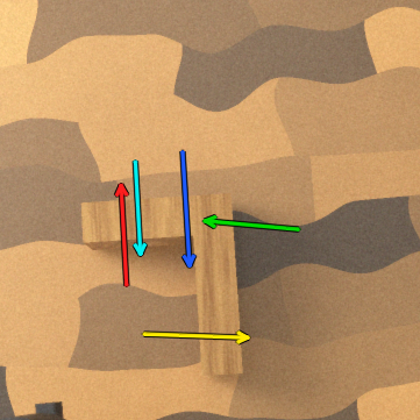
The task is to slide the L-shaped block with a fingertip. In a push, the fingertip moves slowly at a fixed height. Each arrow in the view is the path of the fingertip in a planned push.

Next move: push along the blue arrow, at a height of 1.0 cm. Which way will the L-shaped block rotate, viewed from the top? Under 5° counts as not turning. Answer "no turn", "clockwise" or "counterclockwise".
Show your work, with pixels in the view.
The push goes from (182, 152) to (189, 265).
In the view, it goes mostly down.
The center of mass is at (187, 262).
The push's line passes through the center of mass.
Pushing down, through the center of mass, slides it with almost no turn.
Answer: no turn
